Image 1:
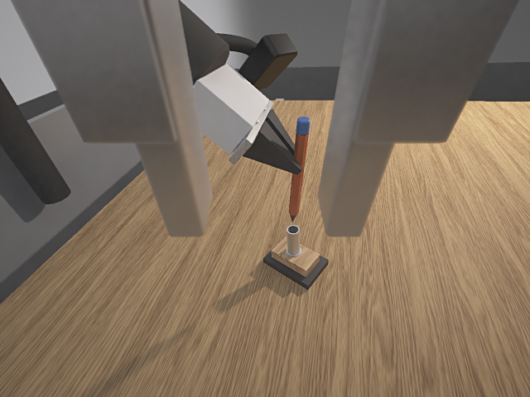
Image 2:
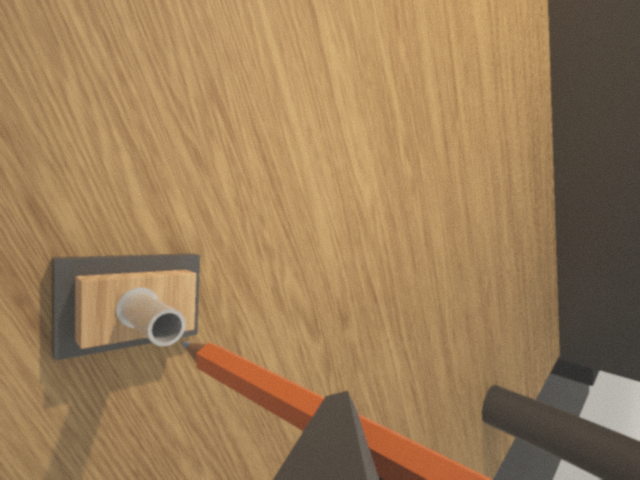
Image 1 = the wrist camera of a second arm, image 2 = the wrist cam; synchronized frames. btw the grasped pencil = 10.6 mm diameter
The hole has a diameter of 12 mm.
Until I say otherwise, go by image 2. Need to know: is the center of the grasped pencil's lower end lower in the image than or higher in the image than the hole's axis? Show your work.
Leading end at (184, 343), hole at (167, 327)
Gap along the axis ≈ 14.0 mm
Pushed straight in, it lands at (169, 333)
Its miss has a component of 6.5 px down in the image
Scale that way ≈ 2.4 px/mm
Offset = 6.5 / 2.4 = 2.7 mm
Final answer: lower

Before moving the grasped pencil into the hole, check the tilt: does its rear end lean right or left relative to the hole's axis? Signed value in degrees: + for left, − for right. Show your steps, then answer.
Leading end at (184, 343)
50 mm back along its center line: (275, 393)
If it were straight, that would be at (258, 397)
The difference has a component of 19.7 px right
At about 3.2 px/mm, that's 19.7 / 3.2 = 6.2 mm
Its rear end leans asin(6.2 / 50) = 7° that way, so its leading end points left
Final answer: -7

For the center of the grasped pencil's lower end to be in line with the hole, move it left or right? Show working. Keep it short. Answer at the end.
Leading end at (184, 343), hole at (167, 327)
Gap along the axis ≈ 14.0 mm
Pushed straight in, it lands at (169, 333)
Its miss has a component of 2.3 px right
Scale that way ≈ 2.58 px/mm
Offset = 2.3 / 2.58 = 0.9 mm
Final answer: left
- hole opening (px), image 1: (293, 229)
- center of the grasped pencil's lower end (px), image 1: (292, 222)
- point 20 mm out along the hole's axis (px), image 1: (292, 216)
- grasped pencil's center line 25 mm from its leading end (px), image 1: (294, 206)
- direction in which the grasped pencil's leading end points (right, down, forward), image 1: [-0.01, 0.73, 0.69]
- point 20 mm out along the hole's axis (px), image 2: (188, 342)
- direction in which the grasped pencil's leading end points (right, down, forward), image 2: [-0.76, -0.12, 0.64]
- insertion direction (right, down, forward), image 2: [-0.67, -0.10, 0.73]
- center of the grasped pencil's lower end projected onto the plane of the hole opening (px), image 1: (292, 231)

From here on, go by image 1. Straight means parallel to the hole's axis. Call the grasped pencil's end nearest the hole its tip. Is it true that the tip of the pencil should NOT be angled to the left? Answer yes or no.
yes

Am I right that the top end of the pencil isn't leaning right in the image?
No
